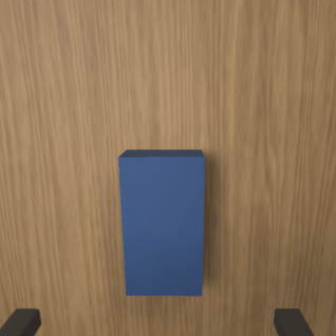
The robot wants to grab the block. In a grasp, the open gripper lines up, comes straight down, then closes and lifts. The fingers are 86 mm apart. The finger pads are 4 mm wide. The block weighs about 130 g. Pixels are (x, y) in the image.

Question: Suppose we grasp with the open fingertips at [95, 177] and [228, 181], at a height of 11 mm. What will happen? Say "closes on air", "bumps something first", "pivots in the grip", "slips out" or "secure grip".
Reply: secure grip
